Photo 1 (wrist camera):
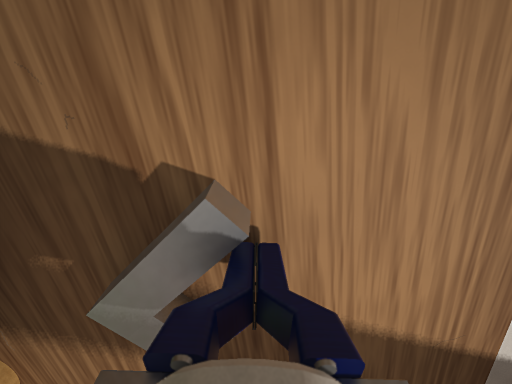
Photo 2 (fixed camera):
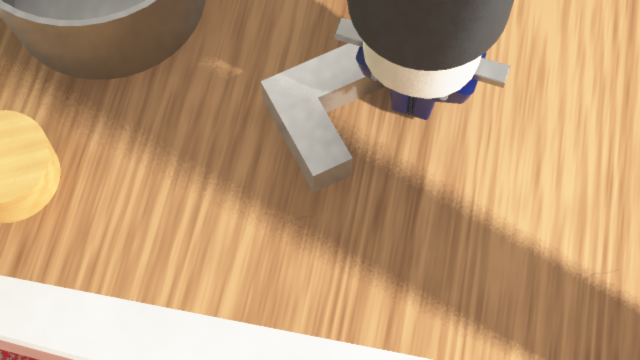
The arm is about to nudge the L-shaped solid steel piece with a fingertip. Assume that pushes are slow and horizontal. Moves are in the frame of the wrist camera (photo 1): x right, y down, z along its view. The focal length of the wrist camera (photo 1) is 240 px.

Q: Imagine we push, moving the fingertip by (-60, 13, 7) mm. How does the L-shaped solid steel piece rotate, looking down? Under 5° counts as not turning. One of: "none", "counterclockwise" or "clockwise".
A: counterclockwise

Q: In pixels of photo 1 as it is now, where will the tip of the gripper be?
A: (138, 282)

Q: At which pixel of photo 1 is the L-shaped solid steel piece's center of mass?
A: (172, 286)

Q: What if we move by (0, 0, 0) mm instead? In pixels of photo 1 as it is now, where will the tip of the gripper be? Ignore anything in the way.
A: (255, 260)

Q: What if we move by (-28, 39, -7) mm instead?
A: (194, 351)
